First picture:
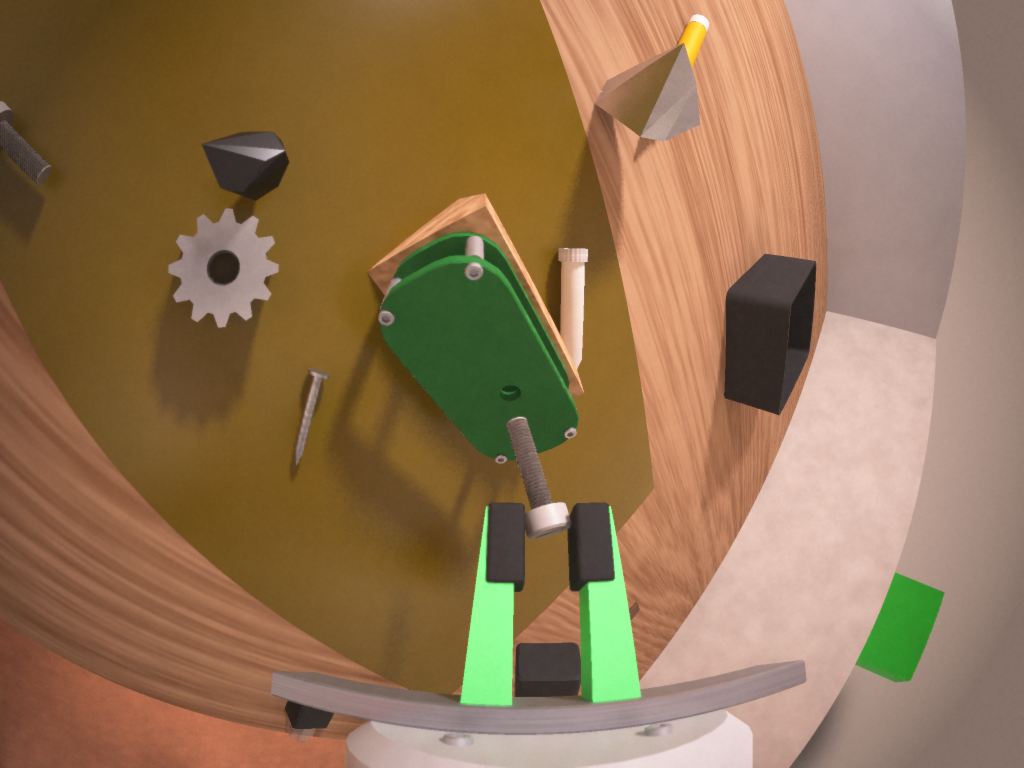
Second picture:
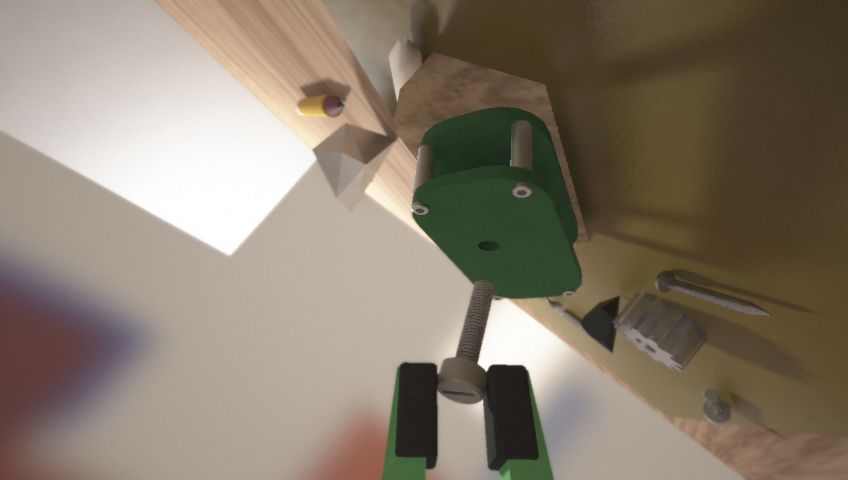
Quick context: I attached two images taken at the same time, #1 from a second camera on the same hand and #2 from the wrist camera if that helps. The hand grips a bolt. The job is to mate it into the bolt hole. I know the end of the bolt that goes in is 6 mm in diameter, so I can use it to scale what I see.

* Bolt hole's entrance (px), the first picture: (510, 393)
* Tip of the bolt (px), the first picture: (516, 422)
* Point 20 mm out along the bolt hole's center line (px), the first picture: (515, 444)
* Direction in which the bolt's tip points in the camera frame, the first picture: [-0.26, -0.81, 0.53]
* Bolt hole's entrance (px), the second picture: (488, 246)
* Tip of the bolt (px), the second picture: (484, 286)
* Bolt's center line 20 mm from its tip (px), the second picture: (469, 348)
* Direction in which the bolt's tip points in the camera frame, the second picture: [0.29, -0.69, 0.67]
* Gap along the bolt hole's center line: 13 mm
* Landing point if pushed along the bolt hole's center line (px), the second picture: (485, 246)
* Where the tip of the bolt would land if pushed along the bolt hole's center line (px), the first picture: (513, 391)
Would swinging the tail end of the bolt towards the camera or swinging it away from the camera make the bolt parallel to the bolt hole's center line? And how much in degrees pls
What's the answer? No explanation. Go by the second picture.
17.2 degrees away
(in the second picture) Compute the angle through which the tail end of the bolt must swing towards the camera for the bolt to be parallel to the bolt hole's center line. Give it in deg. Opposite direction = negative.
-17.2
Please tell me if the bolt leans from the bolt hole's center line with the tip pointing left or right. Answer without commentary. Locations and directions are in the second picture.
Right
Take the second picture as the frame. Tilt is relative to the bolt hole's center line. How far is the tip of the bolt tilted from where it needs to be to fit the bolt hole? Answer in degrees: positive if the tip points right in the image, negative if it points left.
+9.0°
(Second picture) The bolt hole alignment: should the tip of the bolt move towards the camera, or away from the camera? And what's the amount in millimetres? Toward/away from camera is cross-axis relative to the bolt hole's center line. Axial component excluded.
0 mm
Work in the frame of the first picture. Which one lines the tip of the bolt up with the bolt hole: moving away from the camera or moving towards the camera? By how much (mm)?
0 mm
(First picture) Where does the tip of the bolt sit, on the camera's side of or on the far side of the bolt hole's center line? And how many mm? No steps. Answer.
0 mm
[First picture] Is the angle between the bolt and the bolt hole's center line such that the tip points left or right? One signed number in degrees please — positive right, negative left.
-9.7
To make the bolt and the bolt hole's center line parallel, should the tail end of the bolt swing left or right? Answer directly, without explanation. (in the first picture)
Left
